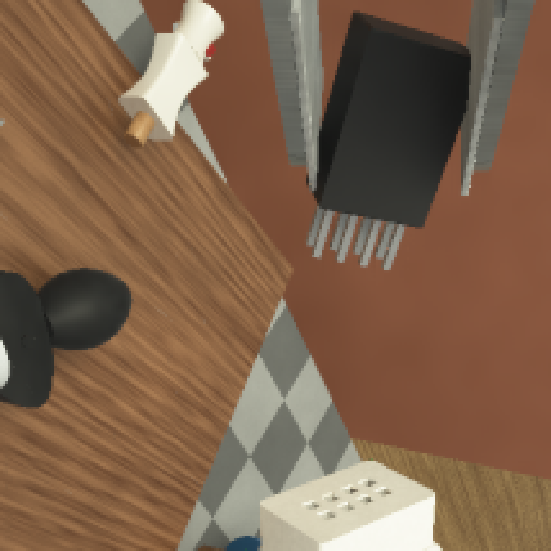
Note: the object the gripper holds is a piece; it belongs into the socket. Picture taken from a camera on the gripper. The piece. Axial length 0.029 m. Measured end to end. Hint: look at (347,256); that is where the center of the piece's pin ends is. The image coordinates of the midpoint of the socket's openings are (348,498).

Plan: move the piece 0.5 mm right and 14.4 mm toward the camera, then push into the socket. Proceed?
Not yet. Tilt the piece's back end 16.4° left and 10.0° away from the camera, pivoting on its tip. Turn it 23.7° counterclockwise, as seen from its back end. Then make that move, and slide it straight in.
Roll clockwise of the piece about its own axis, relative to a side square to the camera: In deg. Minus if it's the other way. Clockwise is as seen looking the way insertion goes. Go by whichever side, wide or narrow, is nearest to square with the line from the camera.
-22.4
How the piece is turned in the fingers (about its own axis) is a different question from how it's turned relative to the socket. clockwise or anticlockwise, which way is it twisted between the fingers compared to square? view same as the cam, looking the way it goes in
anticlockwise
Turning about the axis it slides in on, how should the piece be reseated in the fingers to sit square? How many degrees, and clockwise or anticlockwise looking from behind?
17.8 degrees clockwise
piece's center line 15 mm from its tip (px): (381,152)
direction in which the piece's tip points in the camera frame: [-0.31, 0.76, 0.57]
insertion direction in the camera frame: [-0.02, 0.89, 0.45]
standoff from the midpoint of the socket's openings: 30.7 mm
